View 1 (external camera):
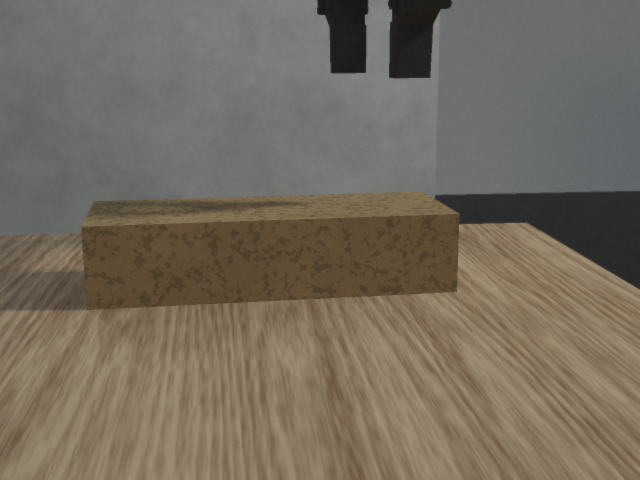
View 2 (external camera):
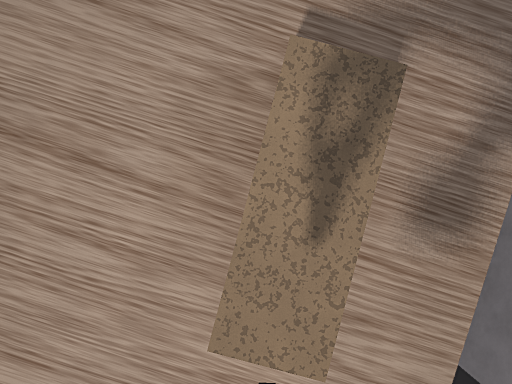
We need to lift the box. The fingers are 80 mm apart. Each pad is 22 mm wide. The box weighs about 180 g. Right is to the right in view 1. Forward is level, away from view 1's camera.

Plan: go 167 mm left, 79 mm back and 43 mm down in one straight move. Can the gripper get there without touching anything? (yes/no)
yes
